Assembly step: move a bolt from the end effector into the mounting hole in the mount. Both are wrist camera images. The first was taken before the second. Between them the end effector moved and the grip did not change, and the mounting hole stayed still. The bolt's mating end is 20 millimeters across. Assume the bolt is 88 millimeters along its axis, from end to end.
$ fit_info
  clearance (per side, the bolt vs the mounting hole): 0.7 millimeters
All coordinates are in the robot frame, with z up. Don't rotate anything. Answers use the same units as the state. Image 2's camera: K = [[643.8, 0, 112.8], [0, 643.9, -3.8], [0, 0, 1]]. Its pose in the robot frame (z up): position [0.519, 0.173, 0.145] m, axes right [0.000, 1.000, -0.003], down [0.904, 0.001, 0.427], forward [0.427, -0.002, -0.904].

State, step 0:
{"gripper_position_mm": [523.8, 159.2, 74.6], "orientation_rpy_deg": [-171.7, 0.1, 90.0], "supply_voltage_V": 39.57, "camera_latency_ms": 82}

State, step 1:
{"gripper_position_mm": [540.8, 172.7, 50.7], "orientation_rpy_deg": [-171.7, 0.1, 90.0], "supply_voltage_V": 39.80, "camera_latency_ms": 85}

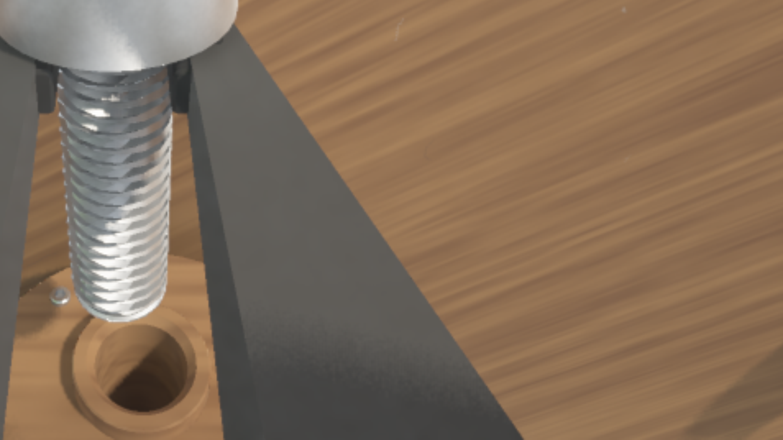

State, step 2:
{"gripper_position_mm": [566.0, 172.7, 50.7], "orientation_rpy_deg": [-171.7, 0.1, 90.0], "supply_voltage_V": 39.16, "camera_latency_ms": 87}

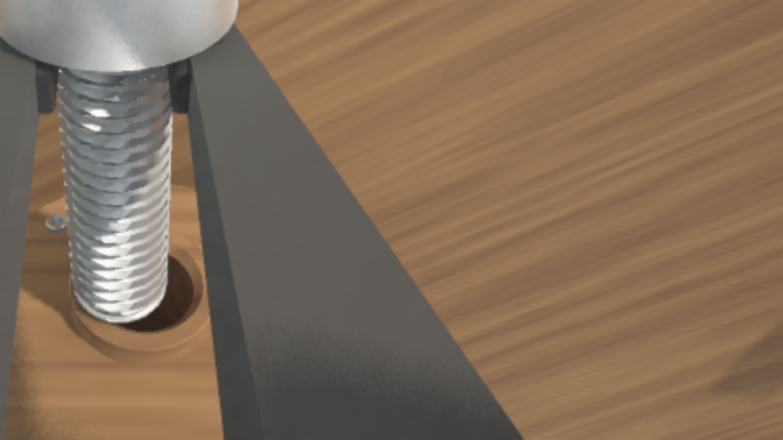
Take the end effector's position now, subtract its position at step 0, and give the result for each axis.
[42.2, 13.5, -23.9]
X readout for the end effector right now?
566.0 mm
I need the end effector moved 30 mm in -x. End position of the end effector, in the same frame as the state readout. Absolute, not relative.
[536.0, 172.7, 50.7]
